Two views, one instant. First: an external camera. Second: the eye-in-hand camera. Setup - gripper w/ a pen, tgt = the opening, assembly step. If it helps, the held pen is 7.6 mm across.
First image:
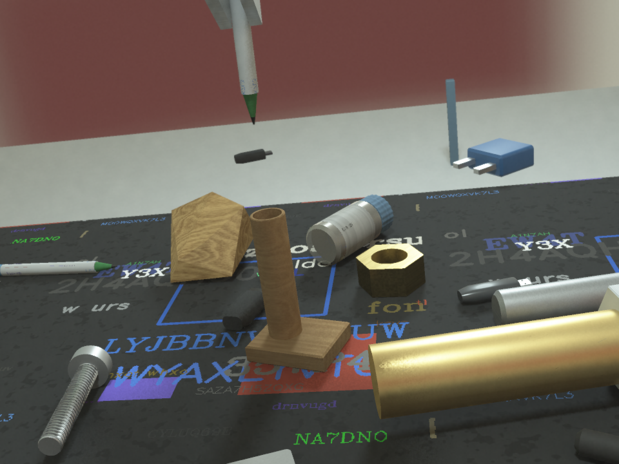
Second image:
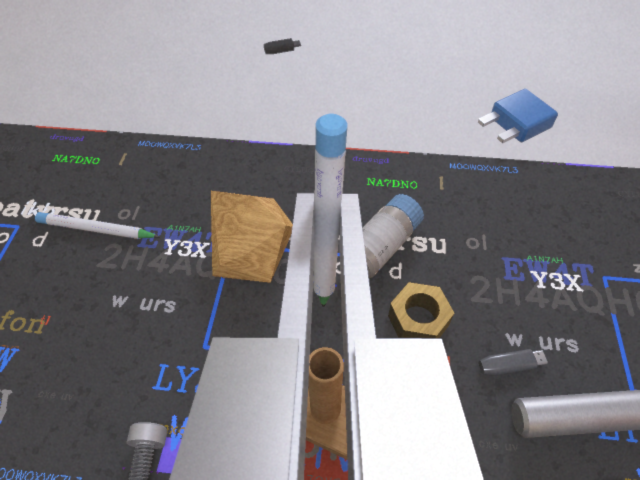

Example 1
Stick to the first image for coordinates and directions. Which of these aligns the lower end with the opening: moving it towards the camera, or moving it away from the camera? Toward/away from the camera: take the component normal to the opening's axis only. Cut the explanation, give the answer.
towards
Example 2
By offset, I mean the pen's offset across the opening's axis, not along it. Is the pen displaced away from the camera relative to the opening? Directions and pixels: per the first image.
Yes
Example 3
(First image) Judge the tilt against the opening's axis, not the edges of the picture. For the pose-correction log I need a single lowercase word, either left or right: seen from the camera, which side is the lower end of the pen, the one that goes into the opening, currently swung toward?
left
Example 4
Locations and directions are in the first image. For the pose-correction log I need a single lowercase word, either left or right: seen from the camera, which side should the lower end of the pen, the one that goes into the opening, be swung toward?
right
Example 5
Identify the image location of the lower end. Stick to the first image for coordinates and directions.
(253, 124)
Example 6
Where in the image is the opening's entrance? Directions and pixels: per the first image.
(267, 213)
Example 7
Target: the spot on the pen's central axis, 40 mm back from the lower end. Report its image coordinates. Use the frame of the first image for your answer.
(242, 32)
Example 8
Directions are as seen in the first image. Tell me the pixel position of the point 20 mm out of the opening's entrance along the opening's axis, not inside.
(260, 172)
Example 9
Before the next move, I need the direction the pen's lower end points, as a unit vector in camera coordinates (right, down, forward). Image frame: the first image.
[0.10, 0.92, 0.38]
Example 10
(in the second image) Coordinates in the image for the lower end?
(323, 306)
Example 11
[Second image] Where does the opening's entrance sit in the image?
(324, 364)
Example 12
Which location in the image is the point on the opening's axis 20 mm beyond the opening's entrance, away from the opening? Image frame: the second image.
(324, 345)
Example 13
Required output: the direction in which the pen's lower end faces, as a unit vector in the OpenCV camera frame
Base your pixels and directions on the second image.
[-0.02, 0.58, 0.81]
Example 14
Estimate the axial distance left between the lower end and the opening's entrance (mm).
40 mm
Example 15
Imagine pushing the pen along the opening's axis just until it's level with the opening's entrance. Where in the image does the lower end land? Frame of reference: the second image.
(324, 349)
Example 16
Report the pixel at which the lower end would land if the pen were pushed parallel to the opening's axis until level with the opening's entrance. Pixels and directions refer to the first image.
(267, 208)
